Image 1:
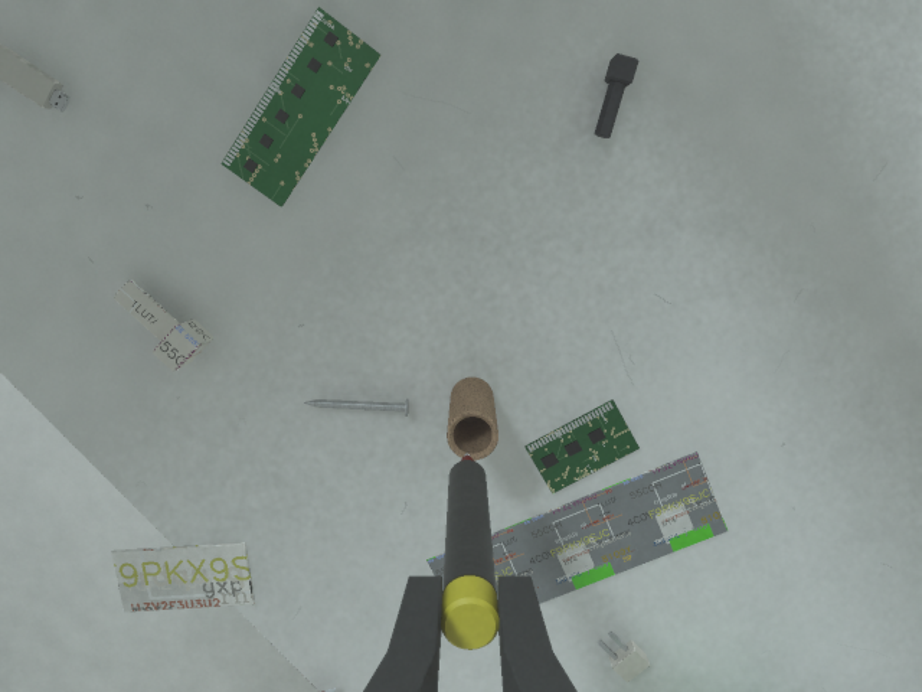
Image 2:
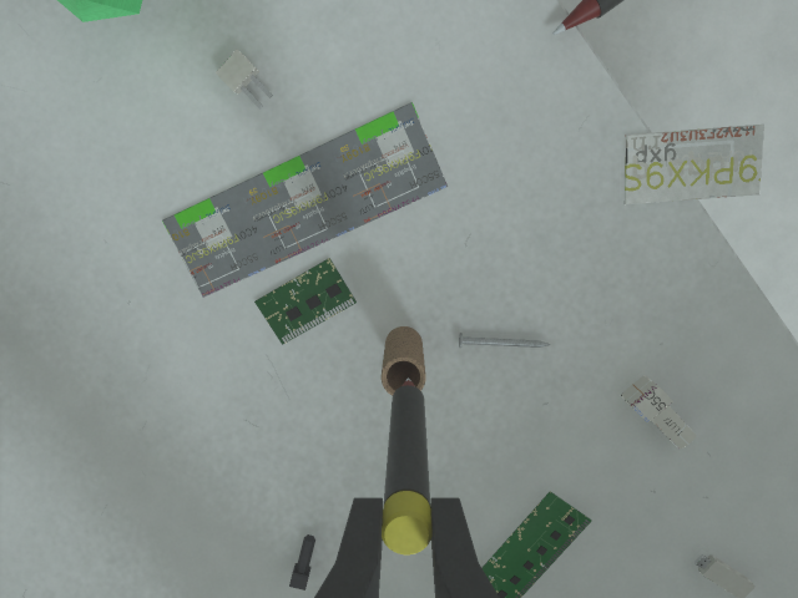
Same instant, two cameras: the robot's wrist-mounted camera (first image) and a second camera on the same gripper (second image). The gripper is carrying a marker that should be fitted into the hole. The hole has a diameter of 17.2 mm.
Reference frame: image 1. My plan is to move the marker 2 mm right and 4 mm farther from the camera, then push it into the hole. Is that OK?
No. That move goes the wrong way. Move the marker 2 mm right and 4 mm closer to the camera. Then guide it straight in.

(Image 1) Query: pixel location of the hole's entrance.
(472, 436)

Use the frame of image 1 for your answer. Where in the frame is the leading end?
(467, 454)

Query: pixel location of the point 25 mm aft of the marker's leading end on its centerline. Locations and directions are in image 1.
(467, 478)

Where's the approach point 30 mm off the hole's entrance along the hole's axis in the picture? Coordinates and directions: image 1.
(473, 463)

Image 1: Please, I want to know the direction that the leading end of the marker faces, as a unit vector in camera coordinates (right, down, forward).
[0.00, -0.19, 0.98]

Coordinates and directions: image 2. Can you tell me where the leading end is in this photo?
(408, 379)

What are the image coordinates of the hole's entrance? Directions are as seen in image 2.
(403, 378)

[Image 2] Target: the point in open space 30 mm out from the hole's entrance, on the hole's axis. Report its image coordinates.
(403, 401)

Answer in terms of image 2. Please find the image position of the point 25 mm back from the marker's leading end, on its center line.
(408, 401)

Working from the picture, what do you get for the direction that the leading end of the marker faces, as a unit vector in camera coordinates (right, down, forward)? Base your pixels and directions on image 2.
[0.02, -0.24, 0.97]

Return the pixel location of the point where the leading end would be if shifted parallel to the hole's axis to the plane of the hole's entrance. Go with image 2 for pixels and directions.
(408, 371)

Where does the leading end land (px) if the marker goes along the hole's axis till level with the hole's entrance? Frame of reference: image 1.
(467, 444)
